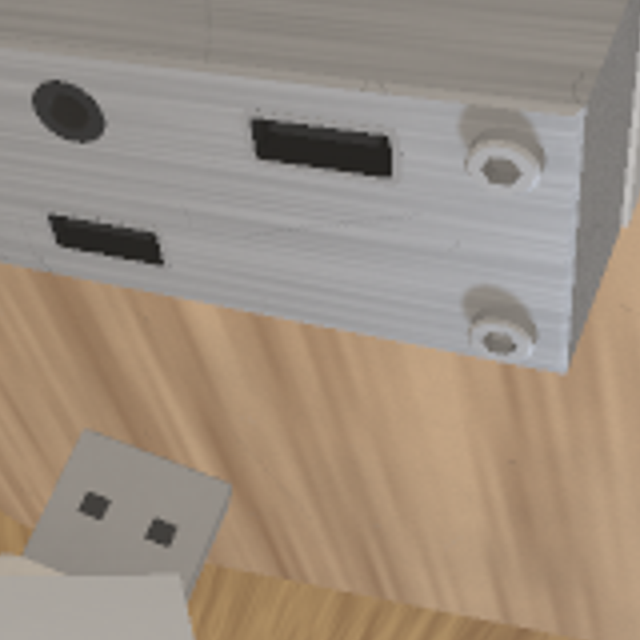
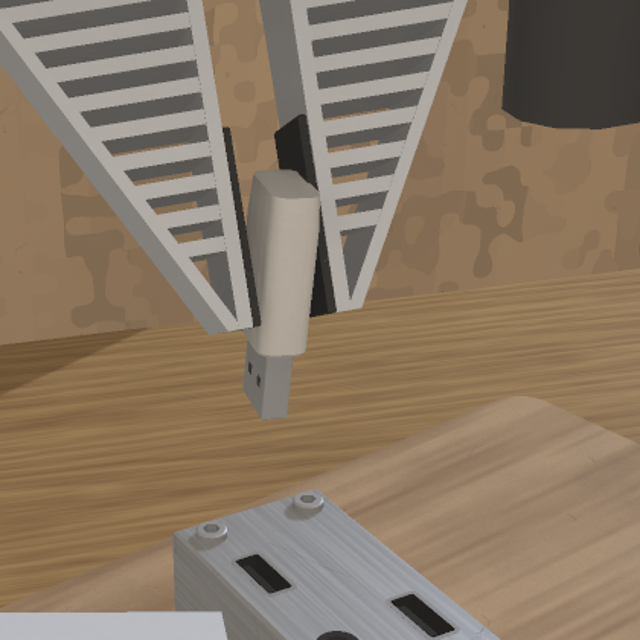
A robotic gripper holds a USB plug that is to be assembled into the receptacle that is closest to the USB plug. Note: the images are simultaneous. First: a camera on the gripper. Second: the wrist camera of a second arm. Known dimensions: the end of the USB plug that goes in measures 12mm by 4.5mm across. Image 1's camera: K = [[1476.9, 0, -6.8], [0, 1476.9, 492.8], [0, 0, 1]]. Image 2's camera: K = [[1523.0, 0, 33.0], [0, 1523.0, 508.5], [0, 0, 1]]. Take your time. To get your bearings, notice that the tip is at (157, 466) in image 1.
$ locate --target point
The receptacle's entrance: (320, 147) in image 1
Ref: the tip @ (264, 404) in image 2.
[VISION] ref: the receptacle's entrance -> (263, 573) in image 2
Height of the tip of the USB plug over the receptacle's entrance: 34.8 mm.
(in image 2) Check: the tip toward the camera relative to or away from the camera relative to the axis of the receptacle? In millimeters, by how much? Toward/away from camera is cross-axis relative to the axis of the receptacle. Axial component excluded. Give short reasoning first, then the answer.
Image 2: tip at (264, 404), receptacle at (263, 573)
Image 1: tip at (157, 466), receptacle at (320, 147)
Let g be the gap along the axis, d the offset away from image 2's camera, and s the offset to the right in image 2
s ≈ 0.0 mm
In image 2 it looks 28.8 mm out along the axis: 0.83 g + 0.56 d = 28.8
In image 1 it looks -0.1 mm across the axis (right is positive): 0.99 d - 0.11 s = -0.1
Solving: g = 34.8 mm, d = -0.1 mm
So: 0.1 mm toward
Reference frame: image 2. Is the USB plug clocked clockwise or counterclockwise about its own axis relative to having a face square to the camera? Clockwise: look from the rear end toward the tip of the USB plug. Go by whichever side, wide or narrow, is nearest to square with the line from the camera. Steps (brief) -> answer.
Across its tip, its midline runs from (251, 405) to (277, 403)
Square to the camera, that would run from (250, 403) to (277, 405)
So it's rolled about 18° counterclockwise
So: counterclockwise
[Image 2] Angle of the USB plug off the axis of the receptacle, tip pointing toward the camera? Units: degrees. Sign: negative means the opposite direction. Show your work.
If it were straight, the USB plug would be seen about 62° from end-on
It's seen about 65° from end-on
Its rear end leans 65 - 62 = 3° away from the camera, so its tip points toward the camera
So: 3
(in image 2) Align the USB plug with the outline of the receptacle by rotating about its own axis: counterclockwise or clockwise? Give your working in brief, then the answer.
Across its tip, its midline runs from (251, 405) to (277, 403)
Matched to the receptacle, that would run from (252, 406) to (275, 402)
So it's rolled about 15° clockwise
So: counterclockwise
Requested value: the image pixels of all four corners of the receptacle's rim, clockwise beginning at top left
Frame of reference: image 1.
(249, 116), (390, 135), (393, 179), (256, 158)
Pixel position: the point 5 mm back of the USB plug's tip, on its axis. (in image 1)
(131, 522)
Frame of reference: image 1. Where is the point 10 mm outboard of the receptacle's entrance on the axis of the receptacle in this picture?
(278, 231)
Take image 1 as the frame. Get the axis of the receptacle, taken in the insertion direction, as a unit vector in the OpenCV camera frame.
[0.45, -0.79, 0.42]
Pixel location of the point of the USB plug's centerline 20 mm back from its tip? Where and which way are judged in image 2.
(275, 293)
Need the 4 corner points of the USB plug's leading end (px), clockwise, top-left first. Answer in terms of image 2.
(242, 390), (267, 388), (287, 419), (261, 420)
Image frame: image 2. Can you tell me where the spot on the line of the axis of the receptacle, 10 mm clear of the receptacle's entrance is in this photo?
(263, 527)
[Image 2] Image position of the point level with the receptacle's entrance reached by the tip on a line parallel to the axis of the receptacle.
(263, 573)
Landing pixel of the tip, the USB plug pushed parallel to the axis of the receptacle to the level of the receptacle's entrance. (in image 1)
(319, 147)
